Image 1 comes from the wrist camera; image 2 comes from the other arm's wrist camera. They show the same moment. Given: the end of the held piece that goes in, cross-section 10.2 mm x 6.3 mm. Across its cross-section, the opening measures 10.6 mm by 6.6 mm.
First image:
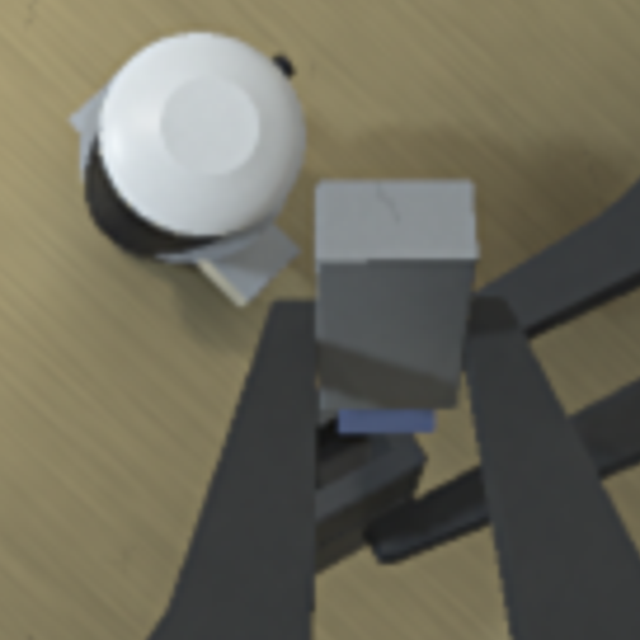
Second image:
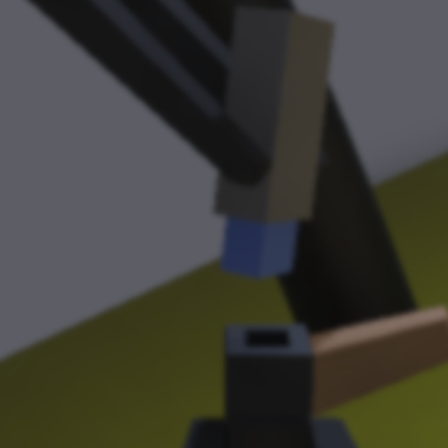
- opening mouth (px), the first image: [340, 446]
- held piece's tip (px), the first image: [386, 407]
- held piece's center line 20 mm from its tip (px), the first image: [390, 312]
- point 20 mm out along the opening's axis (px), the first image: [354, 376]
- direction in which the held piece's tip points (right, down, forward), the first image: [-0.01, 0.66, 0.75]
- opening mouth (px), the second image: [267, 338]
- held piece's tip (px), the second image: [256, 270]
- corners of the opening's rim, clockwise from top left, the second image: [244, 329], [287, 329], [291, 348], [245, 348]
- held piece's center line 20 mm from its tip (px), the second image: [273, 132]
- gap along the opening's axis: 11 mm
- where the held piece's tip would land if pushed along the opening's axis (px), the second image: [255, 345]
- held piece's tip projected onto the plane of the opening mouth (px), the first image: [376, 444]
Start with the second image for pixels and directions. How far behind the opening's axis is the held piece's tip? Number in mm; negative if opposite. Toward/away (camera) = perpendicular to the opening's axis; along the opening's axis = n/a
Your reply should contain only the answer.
-4
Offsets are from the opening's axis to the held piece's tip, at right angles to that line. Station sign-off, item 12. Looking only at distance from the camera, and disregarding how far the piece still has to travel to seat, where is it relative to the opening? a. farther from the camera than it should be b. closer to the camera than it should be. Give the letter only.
b
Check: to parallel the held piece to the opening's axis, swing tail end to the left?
yes
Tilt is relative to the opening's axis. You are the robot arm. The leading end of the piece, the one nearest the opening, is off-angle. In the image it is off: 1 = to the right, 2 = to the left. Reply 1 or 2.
2
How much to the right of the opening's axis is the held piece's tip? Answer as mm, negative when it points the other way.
-2
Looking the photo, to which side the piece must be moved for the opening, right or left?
Right
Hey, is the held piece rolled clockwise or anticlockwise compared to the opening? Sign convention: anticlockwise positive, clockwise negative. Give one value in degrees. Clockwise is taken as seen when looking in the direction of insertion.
-30
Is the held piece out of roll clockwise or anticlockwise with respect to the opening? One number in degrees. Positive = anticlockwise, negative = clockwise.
-30
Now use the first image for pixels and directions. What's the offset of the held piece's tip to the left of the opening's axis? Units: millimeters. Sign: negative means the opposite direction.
-4
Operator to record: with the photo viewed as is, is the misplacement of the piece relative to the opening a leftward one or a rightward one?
Rightward
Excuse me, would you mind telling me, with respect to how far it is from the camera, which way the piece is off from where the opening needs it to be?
Too far from the camera
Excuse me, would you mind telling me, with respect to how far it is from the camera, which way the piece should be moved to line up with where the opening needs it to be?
Nearer the camera
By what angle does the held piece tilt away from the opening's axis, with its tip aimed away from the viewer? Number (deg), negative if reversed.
-4
